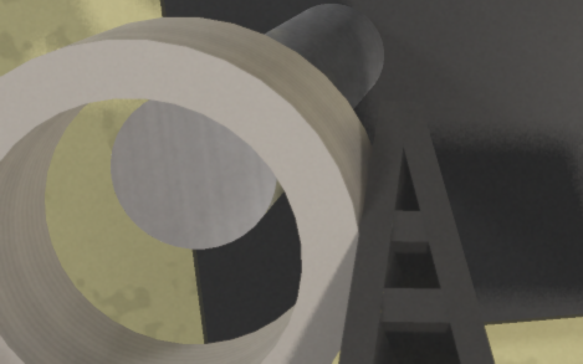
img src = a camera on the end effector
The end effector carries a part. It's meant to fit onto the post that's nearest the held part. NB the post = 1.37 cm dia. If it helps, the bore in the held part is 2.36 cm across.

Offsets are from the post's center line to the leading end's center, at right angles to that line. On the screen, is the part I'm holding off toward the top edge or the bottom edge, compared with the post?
bottom
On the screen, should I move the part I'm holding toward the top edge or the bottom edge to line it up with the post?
top
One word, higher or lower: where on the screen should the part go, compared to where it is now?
higher
